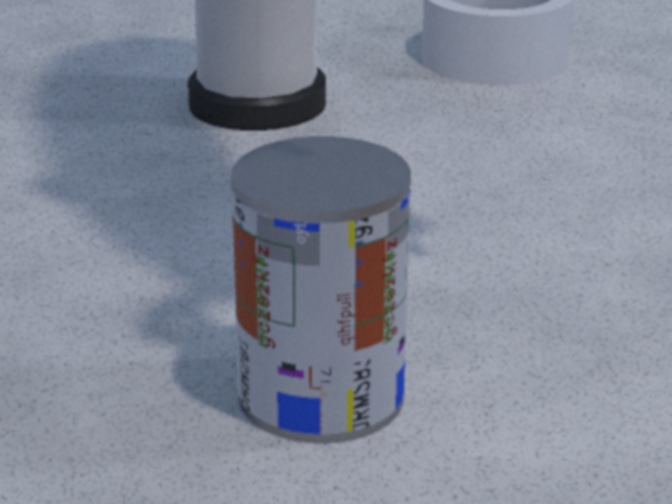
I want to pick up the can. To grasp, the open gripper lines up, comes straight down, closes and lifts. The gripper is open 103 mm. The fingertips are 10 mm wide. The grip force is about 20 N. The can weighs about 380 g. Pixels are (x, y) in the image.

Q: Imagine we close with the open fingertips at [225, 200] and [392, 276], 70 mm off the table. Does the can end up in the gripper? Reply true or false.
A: false
